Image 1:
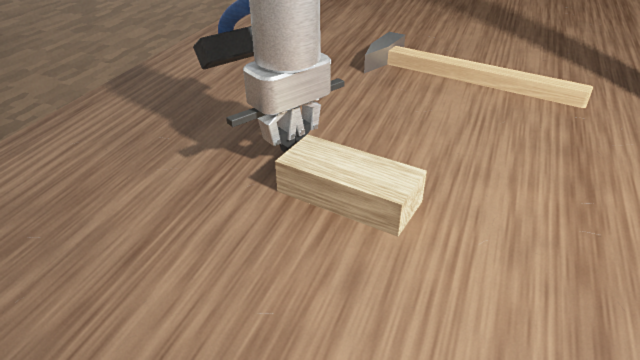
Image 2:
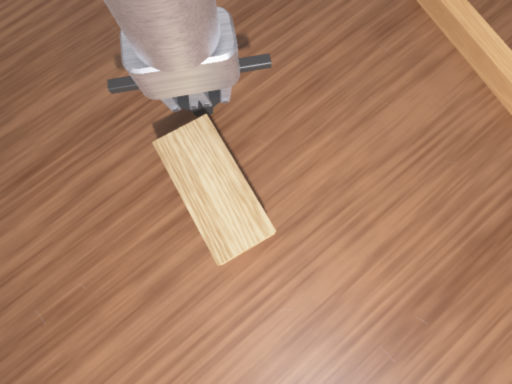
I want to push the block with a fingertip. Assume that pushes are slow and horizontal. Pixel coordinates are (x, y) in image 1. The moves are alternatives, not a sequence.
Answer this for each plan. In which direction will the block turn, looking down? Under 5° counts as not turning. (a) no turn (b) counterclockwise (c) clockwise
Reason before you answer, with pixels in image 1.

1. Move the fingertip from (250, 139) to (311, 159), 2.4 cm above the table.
Center of mass: (349, 181)
The line of the push goes through the center of mass.
That leaves almost no lever to turn it.
Answer: a

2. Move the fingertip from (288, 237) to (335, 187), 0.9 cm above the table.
Center of mass: (349, 181)
Looking along the push, its line passes 0.9 cm left of the center of mass.
Pushing on the left turns it clockwise.
Answer: c
